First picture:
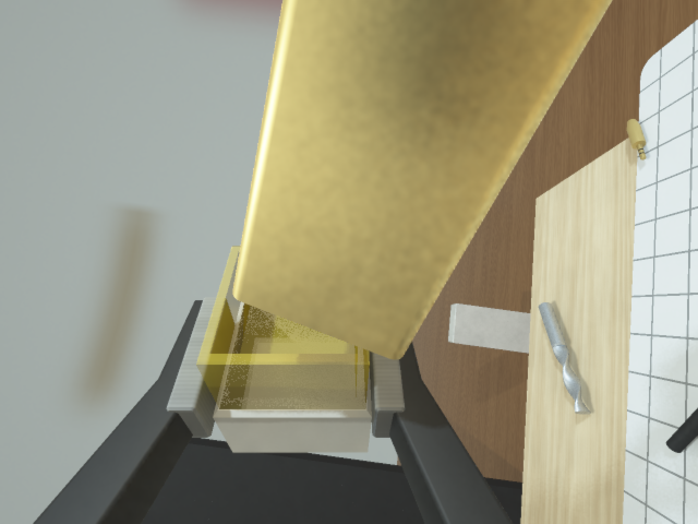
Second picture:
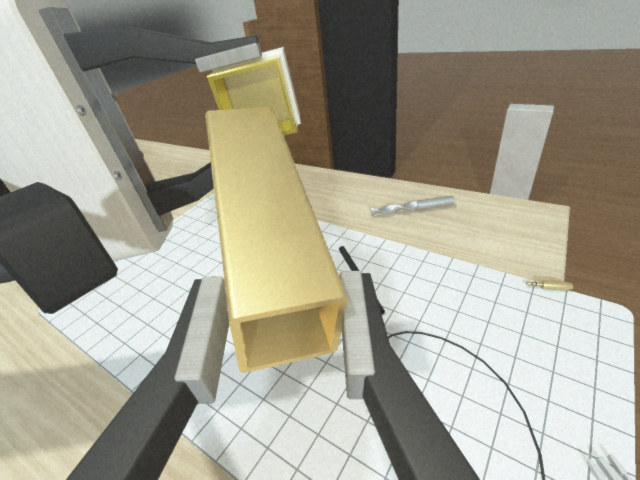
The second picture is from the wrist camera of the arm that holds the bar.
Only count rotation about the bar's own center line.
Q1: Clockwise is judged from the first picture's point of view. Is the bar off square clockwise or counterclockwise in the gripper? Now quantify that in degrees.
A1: 6° clockwise
